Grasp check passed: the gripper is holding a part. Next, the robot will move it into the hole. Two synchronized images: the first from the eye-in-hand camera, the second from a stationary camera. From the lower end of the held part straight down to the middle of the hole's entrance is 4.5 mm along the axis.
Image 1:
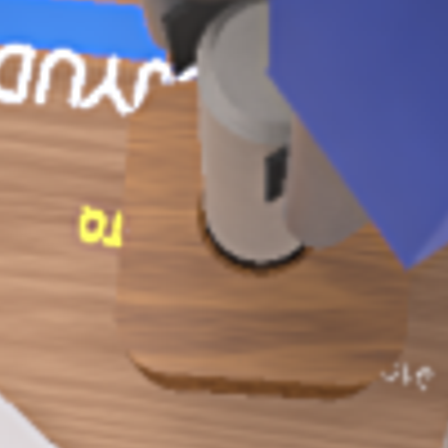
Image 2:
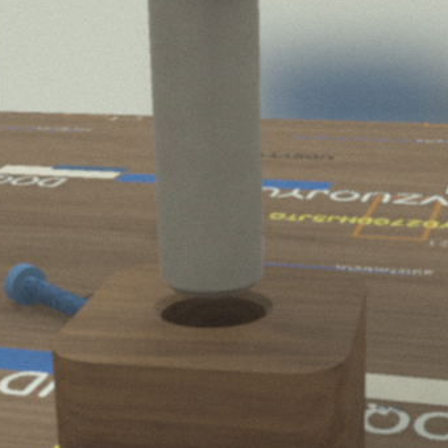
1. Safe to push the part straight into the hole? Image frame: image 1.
Yes. It's lined up and straight, so slide it straight in.
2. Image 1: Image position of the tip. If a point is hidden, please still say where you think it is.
(260, 209)
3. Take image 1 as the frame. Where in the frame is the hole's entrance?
(259, 215)
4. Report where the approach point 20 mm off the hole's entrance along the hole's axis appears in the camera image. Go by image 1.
(263, 186)
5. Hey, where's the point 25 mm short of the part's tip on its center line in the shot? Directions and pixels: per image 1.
(265, 170)
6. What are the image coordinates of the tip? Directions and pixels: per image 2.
(212, 284)
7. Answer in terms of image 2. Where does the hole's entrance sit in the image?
(213, 306)
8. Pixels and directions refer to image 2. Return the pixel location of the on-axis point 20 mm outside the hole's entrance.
(210, 205)
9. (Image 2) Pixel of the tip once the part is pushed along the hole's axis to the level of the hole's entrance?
(212, 306)
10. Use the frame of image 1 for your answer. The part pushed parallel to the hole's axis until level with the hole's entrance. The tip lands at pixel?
(259, 215)
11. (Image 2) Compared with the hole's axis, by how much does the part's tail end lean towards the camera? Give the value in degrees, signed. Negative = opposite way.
0.0
